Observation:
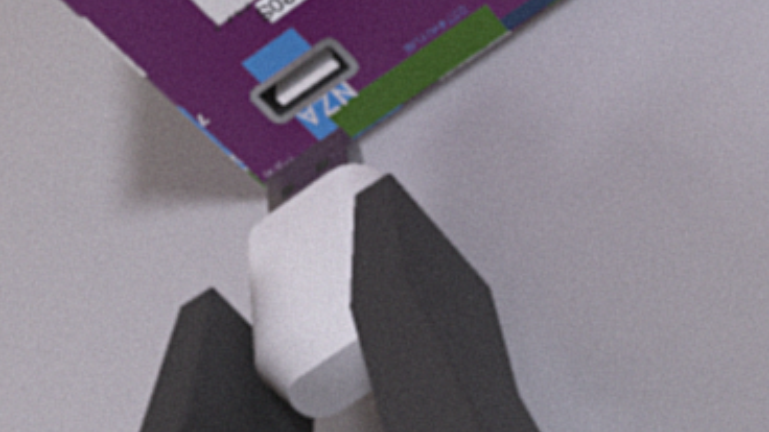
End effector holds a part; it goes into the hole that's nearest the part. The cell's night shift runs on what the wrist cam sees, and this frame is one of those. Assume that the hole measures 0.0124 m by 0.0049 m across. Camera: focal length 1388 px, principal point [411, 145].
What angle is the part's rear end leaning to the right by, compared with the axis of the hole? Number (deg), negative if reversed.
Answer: 1
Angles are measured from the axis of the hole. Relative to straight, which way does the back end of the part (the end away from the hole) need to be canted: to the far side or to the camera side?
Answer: Far side
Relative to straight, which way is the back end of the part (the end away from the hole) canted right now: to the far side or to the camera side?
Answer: Camera side
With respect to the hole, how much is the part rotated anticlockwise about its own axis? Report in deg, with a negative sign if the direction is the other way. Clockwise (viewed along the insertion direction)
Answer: 0
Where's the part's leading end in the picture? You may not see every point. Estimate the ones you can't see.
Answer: [313, 163]
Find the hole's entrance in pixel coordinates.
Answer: [304, 81]
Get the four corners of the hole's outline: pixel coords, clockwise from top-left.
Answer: [256, 95], [329, 43], [351, 67], [279, 117]
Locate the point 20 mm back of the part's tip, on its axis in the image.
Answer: [327, 261]
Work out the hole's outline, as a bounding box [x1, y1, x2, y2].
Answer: [256, 43, 351, 117]
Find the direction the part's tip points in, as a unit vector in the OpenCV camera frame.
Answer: [-0.14, -0.54, 0.83]
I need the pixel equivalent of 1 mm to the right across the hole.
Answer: 7.5
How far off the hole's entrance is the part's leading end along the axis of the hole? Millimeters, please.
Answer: 18 mm
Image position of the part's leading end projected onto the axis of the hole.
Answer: [314, 162]
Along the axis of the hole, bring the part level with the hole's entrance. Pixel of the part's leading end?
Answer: [303, 82]
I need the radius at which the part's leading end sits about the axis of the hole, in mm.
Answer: 0 mm
